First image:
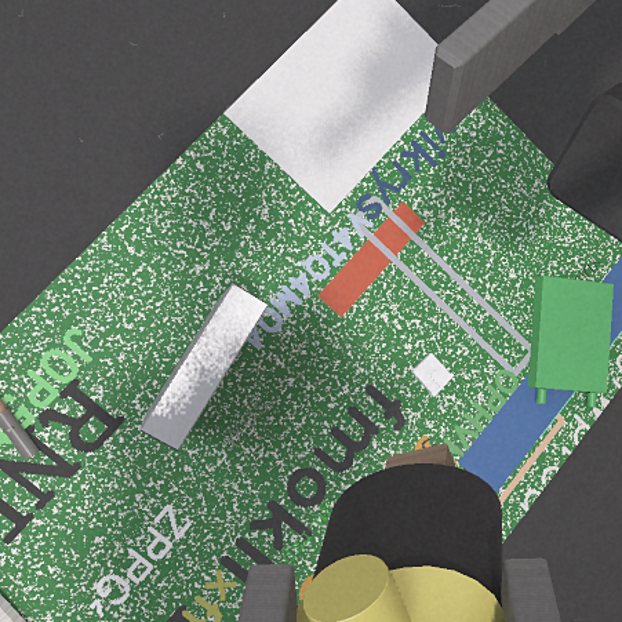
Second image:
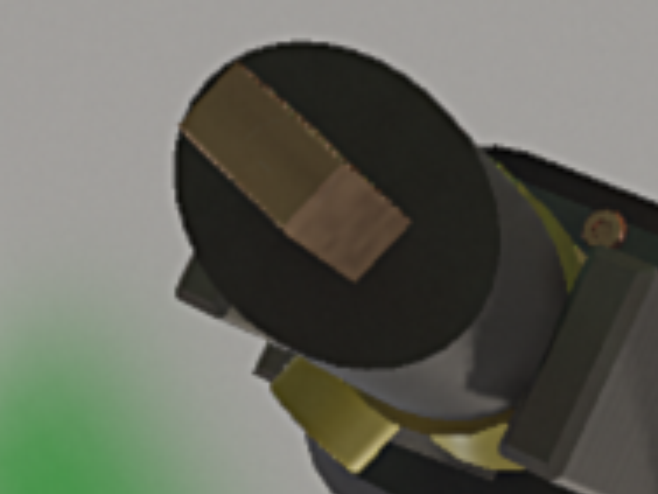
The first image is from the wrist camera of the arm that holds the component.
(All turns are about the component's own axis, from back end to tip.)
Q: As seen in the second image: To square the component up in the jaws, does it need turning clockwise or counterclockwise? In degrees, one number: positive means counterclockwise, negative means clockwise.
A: 19
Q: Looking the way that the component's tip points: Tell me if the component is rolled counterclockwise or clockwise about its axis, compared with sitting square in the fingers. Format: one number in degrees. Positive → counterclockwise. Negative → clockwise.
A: 19
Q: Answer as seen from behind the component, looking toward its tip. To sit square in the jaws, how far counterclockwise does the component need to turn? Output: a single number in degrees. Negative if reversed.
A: -19
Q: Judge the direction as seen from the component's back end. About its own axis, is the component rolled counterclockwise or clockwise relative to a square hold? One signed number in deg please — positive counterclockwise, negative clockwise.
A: 19
